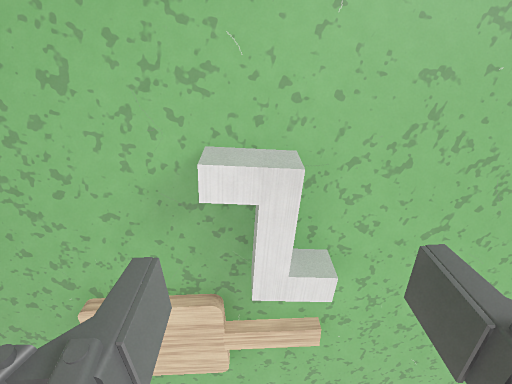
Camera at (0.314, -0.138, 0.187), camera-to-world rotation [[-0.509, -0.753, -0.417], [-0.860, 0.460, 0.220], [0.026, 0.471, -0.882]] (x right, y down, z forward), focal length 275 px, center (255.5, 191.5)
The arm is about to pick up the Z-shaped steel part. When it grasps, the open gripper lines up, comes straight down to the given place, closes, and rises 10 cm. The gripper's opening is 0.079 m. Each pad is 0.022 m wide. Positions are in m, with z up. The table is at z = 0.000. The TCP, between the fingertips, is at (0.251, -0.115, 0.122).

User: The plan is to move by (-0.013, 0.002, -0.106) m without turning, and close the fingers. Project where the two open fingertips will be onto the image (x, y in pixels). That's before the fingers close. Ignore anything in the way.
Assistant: (217, 177) and (332, 172)

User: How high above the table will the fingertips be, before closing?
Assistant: 0.016 m

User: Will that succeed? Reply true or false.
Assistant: false

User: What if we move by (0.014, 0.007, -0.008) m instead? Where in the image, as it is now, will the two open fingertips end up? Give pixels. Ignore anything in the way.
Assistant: (127, 247) and (365, 237)

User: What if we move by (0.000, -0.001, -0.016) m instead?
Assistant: (178, 249) and (389, 240)
